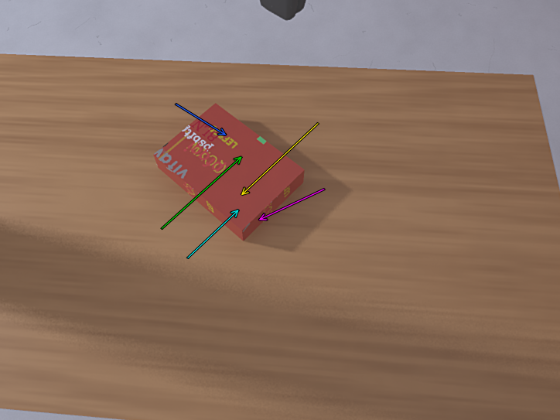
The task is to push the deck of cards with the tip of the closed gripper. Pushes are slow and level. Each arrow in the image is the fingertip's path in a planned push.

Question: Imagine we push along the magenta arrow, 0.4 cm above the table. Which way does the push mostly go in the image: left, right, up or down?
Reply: left

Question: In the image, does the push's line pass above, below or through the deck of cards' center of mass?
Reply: Below it

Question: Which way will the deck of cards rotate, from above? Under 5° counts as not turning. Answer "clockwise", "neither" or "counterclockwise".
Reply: clockwise
